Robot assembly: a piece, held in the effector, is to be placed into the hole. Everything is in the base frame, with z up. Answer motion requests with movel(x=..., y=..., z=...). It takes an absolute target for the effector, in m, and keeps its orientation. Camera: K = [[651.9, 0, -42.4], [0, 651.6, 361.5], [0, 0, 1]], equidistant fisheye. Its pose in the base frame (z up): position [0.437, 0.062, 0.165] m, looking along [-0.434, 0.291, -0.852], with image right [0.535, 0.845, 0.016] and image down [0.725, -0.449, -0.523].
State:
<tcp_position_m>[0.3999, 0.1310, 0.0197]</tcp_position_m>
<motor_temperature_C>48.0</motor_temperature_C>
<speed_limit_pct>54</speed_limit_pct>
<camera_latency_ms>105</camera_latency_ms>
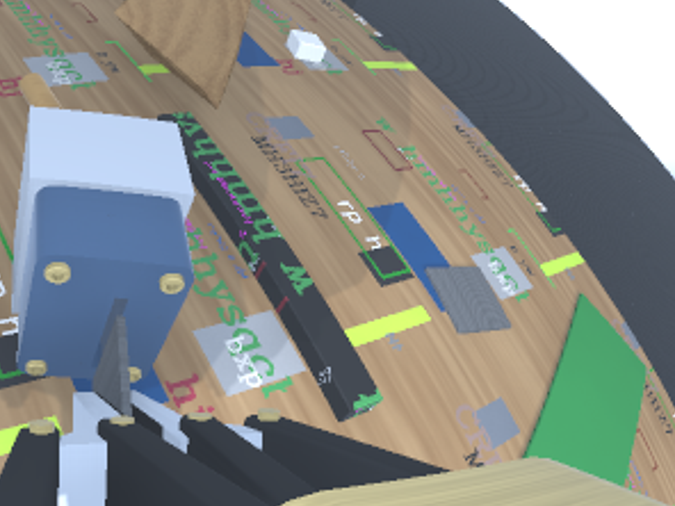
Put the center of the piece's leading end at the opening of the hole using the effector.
movel(x=0.3963, y=0.1342, z=0.0197)

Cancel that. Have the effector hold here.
movel(x=0.3999, y=0.1310, z=0.0197)
